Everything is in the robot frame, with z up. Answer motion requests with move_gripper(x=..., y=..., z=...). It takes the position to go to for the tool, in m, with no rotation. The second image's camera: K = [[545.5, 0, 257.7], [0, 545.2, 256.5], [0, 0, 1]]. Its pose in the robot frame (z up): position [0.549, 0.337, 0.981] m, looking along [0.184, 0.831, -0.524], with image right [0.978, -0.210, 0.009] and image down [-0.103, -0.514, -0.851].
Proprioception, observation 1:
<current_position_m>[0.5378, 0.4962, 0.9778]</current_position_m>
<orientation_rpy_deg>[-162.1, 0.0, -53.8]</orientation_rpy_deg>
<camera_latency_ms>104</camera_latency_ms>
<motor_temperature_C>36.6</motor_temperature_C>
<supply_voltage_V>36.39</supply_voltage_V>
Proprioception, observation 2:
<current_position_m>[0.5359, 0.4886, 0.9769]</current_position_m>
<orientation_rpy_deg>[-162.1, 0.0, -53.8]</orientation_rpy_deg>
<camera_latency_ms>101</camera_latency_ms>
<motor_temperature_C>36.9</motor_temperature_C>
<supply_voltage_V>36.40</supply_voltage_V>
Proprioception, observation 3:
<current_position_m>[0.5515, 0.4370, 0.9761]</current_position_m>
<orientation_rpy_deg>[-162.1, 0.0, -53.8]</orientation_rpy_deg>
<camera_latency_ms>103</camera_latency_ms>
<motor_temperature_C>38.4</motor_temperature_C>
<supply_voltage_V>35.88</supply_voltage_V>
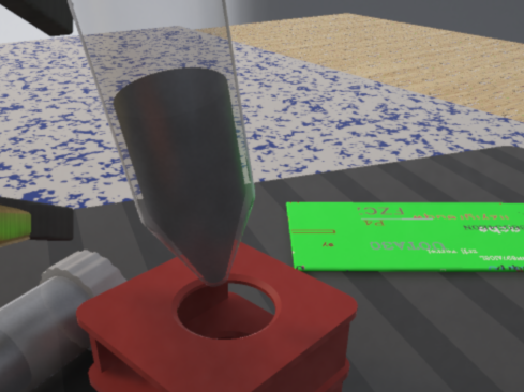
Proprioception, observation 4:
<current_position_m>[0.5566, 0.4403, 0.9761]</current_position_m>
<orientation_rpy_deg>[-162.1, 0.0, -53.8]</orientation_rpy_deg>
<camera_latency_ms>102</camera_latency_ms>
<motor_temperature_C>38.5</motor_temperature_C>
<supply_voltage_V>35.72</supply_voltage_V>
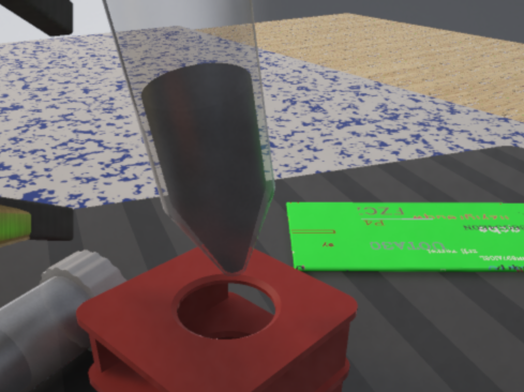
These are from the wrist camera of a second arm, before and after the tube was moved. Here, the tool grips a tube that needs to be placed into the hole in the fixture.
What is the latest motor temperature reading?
38.5 C
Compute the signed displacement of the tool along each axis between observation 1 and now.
[0.0188, -0.0559, -0.0017]
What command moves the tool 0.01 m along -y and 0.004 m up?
move_gripper(x=0.5566, y=0.4303, z=0.9801)
